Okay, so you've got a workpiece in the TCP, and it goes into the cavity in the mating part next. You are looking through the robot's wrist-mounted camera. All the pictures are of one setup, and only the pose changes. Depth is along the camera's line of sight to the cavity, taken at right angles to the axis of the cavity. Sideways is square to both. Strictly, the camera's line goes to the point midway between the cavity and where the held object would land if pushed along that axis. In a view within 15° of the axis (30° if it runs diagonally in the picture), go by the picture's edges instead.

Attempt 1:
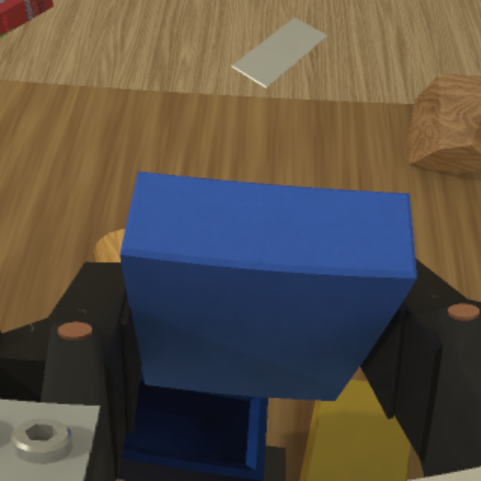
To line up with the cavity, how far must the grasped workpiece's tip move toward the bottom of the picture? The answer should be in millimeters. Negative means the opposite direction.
1.9
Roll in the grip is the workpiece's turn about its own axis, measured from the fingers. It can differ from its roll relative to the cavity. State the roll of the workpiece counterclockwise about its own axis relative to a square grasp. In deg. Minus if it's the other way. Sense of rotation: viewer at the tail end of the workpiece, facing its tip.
-8
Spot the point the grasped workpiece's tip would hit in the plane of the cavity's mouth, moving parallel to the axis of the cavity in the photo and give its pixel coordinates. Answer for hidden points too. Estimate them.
[195, 411]

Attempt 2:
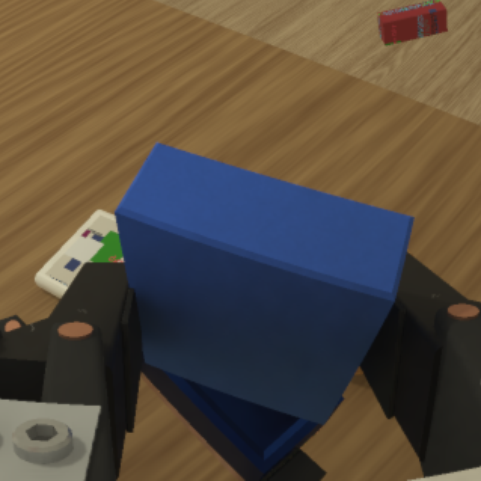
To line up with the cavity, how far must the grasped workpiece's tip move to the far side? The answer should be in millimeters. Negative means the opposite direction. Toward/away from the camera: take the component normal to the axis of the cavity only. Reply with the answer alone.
8.1
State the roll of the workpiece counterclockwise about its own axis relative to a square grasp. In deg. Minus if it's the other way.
-24
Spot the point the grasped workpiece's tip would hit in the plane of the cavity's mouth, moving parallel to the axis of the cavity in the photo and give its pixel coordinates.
[238, 395]

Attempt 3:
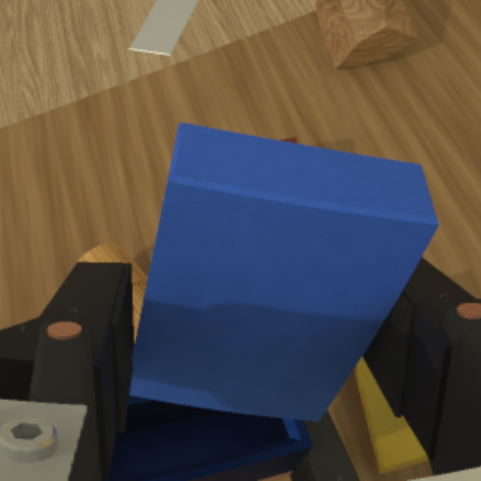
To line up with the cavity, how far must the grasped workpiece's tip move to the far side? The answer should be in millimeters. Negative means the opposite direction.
-2.0
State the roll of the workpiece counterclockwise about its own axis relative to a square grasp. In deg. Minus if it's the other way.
-6
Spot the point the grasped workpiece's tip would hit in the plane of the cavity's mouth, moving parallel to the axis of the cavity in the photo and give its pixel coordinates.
[214, 421]

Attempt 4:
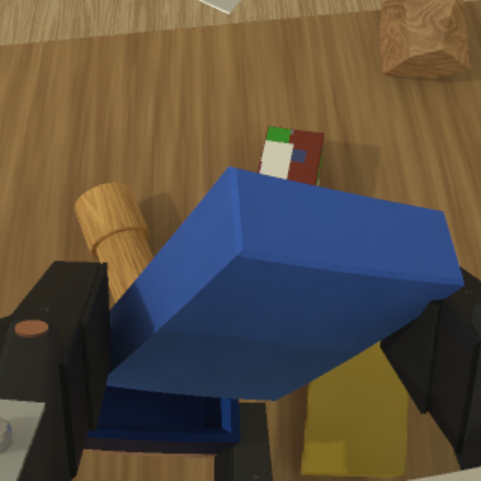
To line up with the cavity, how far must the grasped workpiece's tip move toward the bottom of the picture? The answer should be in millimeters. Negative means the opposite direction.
-1.8
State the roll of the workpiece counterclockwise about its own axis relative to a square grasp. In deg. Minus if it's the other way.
1
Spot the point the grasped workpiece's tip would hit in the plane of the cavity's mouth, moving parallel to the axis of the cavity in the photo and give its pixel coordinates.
[165, 397]

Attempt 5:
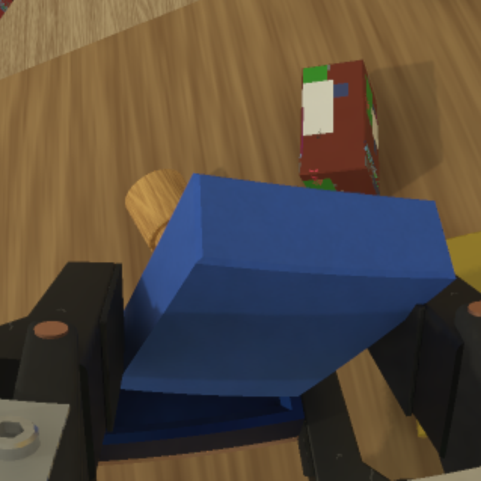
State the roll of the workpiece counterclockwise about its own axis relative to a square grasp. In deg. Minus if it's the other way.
0
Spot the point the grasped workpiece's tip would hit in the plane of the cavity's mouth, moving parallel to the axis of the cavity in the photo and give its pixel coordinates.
[209, 373]

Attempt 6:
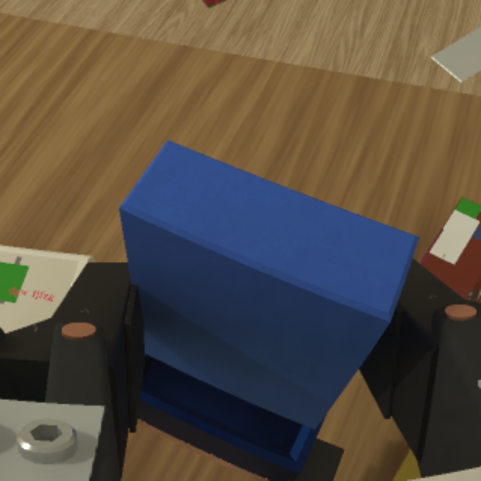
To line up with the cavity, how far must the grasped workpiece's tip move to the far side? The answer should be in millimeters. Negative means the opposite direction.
2.7
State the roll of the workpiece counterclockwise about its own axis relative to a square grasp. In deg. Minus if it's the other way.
-28
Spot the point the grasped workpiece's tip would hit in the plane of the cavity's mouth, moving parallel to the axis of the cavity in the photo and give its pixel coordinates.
[224, 395]

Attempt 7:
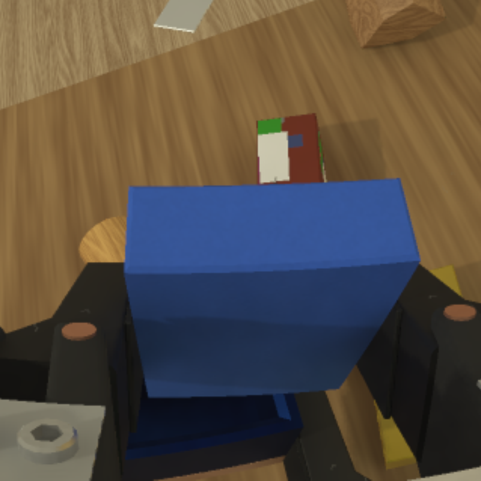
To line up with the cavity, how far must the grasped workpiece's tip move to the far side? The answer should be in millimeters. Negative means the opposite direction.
-4.8
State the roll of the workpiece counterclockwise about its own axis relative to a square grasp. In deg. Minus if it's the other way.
0
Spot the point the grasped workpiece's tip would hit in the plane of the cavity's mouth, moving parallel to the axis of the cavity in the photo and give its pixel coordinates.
[238, 384]

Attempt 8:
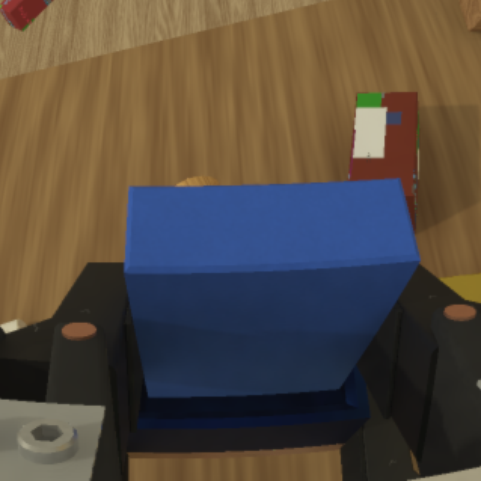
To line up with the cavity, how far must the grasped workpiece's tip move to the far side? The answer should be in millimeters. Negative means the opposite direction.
0.0
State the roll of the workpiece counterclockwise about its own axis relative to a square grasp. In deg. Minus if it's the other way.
0
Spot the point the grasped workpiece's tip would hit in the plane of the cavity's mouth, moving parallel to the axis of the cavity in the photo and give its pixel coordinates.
[242, 368]
